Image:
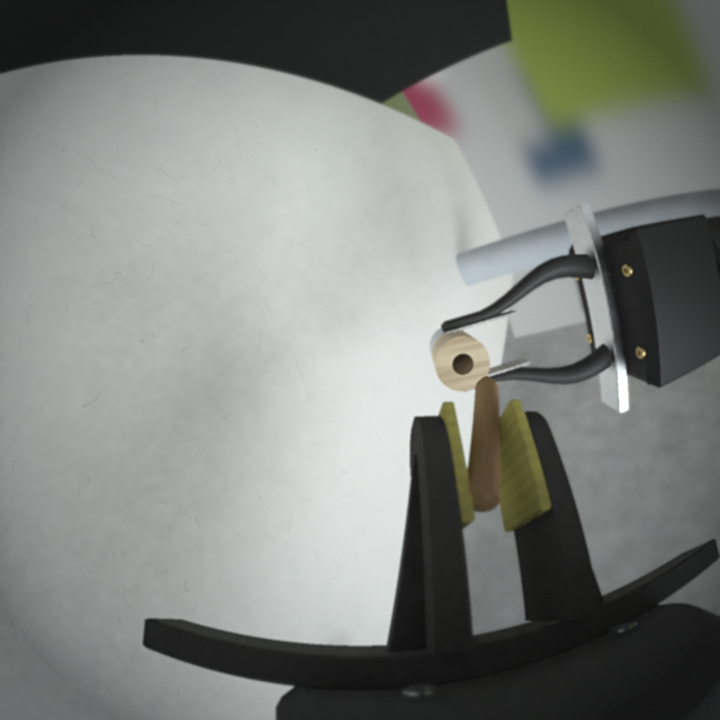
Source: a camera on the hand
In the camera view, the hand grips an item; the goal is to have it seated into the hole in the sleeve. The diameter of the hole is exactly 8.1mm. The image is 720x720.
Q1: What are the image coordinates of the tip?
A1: (486, 381)
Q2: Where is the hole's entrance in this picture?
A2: (462, 364)
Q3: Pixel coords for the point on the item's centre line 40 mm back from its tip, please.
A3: (482, 486)
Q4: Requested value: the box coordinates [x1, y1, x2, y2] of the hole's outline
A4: [452, 353, 473, 375]
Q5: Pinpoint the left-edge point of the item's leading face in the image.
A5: (480, 380)
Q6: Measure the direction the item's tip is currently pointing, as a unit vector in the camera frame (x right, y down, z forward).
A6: [0.35, -0.41, 0.84]
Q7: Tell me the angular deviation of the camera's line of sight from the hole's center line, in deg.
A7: 15°
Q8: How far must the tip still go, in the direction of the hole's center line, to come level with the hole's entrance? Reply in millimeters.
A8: Unclear when looking along the axis: about 18 to 31 mm. A side view would help.
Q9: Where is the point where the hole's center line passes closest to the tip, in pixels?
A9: (477, 385)
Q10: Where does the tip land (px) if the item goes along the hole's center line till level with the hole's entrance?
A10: (469, 361)
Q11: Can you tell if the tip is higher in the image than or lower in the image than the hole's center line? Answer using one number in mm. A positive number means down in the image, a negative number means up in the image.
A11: -1.3
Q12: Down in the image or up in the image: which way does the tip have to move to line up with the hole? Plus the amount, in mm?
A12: Down, 1.3 mm
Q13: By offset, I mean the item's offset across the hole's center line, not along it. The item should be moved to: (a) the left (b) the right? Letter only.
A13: a
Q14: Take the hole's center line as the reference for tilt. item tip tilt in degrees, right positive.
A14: 11
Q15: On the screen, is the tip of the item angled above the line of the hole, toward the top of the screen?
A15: Yes
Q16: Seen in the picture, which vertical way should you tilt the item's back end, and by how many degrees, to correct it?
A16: Up, 14°
